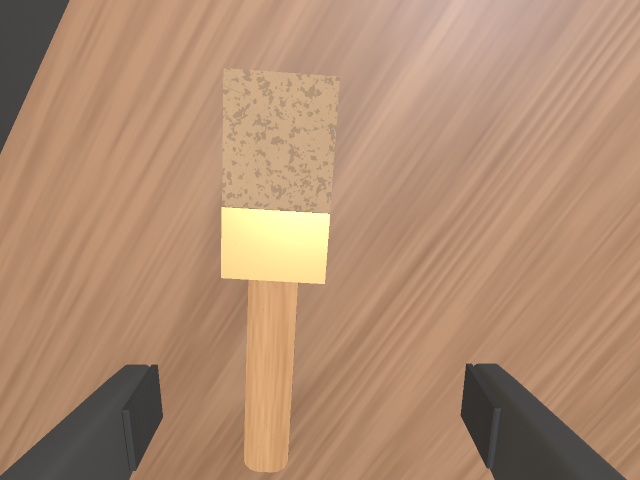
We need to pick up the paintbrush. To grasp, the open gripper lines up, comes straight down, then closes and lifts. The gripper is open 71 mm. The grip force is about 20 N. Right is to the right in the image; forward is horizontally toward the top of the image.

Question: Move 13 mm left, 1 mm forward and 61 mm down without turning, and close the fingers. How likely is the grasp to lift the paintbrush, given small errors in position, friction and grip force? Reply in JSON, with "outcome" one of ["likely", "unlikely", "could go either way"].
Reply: {"outcome": "could go either way"}
